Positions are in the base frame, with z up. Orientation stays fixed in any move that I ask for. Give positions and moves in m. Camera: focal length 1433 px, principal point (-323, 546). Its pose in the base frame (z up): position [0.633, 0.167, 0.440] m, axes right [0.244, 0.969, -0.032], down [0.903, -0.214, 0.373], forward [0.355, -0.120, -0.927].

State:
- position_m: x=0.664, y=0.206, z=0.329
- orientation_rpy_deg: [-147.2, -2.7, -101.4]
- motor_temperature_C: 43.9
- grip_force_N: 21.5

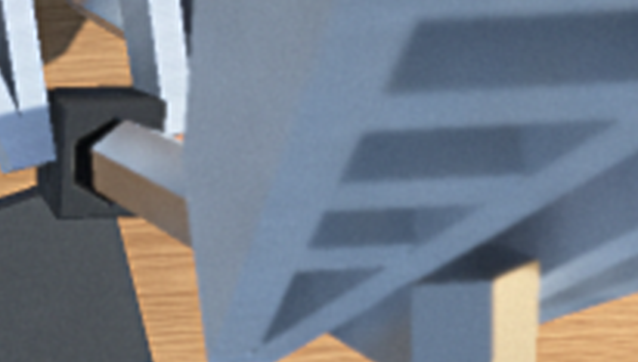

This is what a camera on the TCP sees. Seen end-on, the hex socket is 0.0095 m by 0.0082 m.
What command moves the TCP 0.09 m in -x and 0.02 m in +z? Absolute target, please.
x=0.574, y=0.206, z=0.349
